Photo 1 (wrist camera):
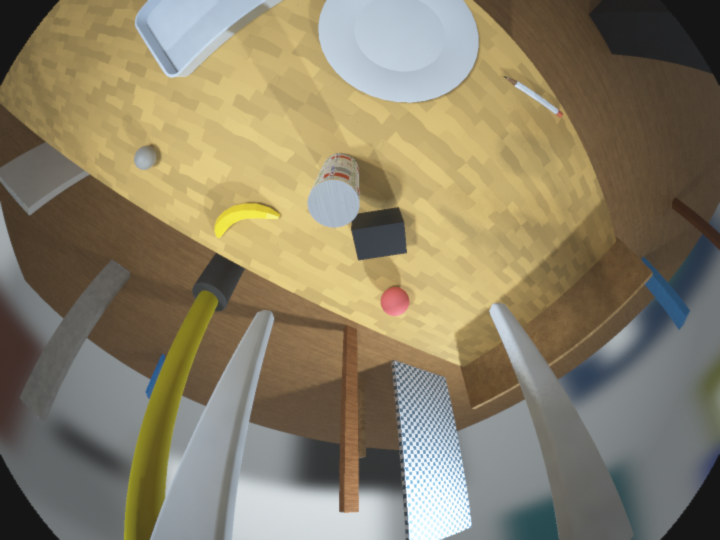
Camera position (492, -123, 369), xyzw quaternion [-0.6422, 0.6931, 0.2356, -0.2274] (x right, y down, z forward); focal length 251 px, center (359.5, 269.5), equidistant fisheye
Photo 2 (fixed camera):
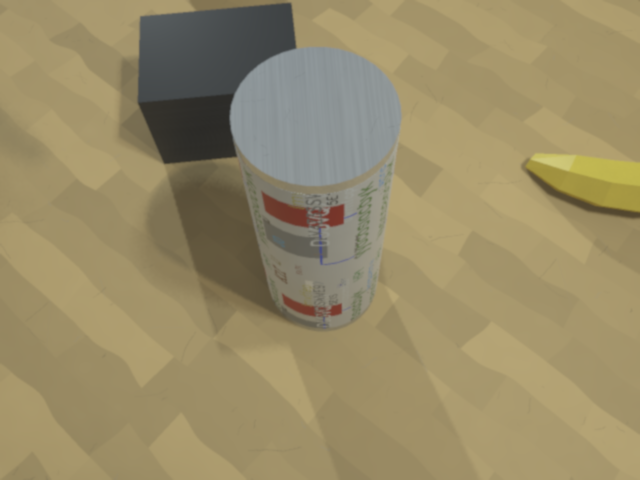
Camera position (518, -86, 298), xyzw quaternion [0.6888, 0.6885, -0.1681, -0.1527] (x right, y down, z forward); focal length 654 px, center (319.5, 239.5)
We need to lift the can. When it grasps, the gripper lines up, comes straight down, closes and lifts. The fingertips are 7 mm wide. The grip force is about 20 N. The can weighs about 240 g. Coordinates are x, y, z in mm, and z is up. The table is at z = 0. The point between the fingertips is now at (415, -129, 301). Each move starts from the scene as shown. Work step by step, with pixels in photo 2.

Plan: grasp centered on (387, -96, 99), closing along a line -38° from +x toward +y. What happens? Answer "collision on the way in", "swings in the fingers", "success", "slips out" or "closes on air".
Open fingertips: (218, 253) and (382, 76)
Their height above the table: 99 mm
Way in: clear.
The fingers overlap it by 35 mm from their tips.
Width at the pads: 51 mm
Once gripped, the pads press on it about 15° from head-on.
Weight: about 240 g
Center of mass: (320, 215), 7 mm horizontally from the middle of where it's gripped
The pads can hold that.
Answer: success

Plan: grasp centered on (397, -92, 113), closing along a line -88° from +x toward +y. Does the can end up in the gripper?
Open fingertips: (176, 165) and (458, 155)
Their height above the table: 113 mm
Way in: clear.
The fingers overlap it by 21 mm from their tips.
Width at the pads: 52 mm
Once gripped, the pads press on it about 5° from head-on.
Weight: about 240 g
Center of mass: (320, 215), 4 mm horizontally from the middle of where it's gripped
The pads can hold that.
Answer: Yes.
